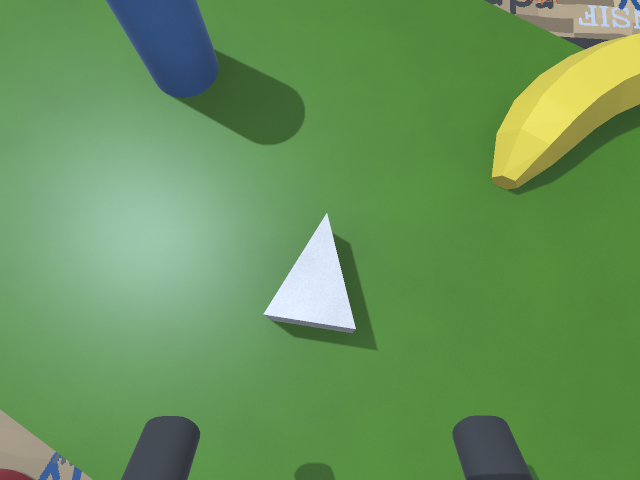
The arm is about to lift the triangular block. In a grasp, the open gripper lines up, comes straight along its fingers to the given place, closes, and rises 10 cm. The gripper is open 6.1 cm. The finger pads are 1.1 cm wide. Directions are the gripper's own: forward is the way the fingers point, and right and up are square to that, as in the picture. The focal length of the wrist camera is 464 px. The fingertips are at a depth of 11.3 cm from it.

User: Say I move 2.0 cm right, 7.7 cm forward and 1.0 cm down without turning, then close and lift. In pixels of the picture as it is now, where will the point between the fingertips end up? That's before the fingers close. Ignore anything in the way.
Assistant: (373, 296)

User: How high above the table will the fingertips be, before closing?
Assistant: 0.9 cm

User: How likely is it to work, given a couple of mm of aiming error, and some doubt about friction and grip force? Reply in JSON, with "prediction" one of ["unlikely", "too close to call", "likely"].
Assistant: {"prediction": "unlikely"}

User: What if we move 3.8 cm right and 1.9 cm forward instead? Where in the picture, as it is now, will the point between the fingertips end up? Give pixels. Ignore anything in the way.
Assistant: (462, 374)

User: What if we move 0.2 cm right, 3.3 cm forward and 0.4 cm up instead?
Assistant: (331, 334)

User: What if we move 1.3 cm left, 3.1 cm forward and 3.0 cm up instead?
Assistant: (278, 260)

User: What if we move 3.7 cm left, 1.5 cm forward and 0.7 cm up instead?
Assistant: (187, 366)

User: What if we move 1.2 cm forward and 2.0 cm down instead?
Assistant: (325, 448)

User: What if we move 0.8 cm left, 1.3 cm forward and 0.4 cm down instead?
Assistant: (294, 402)

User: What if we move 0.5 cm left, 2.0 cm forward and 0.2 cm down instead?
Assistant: (309, 377)
